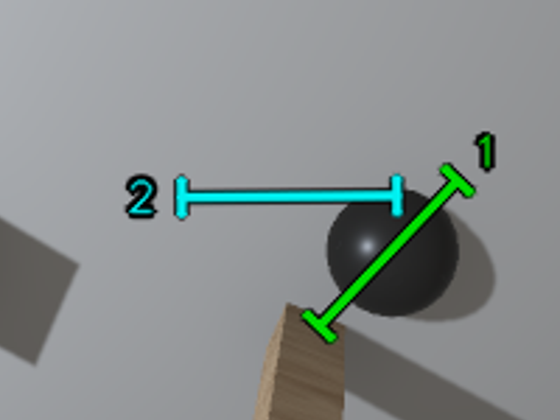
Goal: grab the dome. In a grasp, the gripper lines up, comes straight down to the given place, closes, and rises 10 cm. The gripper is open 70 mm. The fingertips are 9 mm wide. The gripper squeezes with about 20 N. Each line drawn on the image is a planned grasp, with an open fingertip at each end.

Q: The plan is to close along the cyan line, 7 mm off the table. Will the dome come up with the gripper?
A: No.
